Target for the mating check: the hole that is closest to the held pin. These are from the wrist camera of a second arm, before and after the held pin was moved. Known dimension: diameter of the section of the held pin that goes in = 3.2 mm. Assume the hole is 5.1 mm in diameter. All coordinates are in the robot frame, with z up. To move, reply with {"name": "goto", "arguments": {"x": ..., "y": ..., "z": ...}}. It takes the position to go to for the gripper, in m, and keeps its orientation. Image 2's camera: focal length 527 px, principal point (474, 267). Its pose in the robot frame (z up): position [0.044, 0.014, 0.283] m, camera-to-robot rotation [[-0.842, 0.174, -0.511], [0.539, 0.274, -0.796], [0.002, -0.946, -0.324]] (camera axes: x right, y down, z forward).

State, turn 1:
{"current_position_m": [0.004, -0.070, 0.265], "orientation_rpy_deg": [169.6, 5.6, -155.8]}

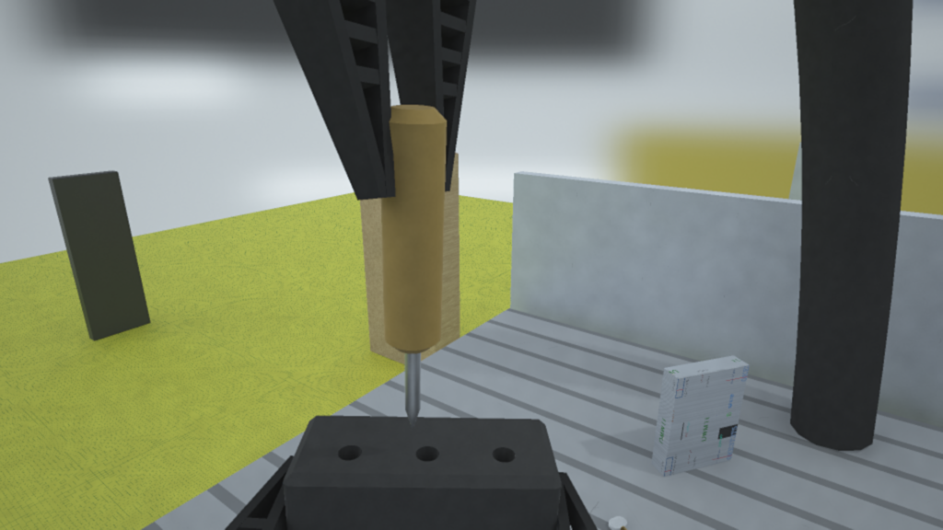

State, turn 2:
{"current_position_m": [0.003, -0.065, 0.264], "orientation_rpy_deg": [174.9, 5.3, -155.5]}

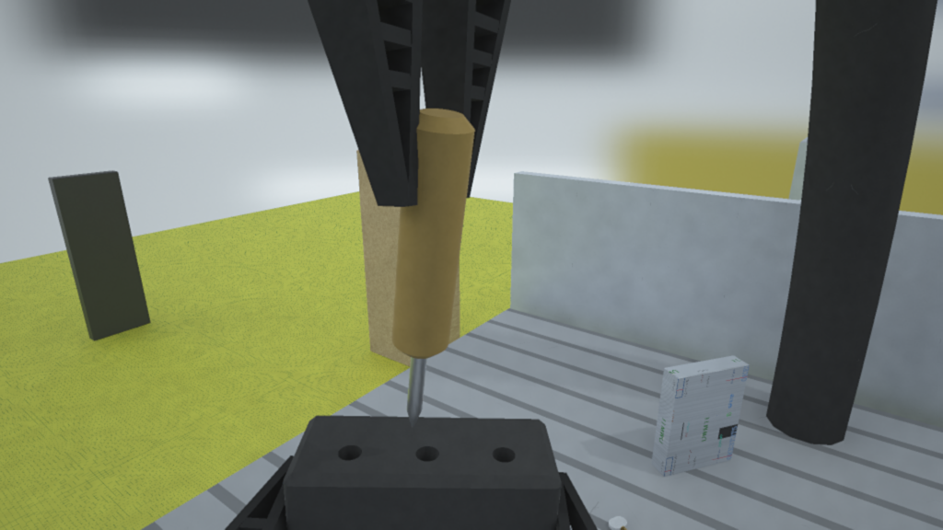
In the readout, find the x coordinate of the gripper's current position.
0.003 m
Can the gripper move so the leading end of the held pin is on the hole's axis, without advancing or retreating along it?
{"name": "goto", "arguments": {"x": 0.001, "y": -0.063, "z": 0.264}}
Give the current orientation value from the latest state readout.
[174.9, 5.3, -155.5]
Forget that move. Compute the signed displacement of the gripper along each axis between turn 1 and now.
[-0.001, 0.005, -0.001]
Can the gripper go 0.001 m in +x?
{"name": "goto", "arguments": {"x": 0.004, "y": -0.065, "z": 0.264}}
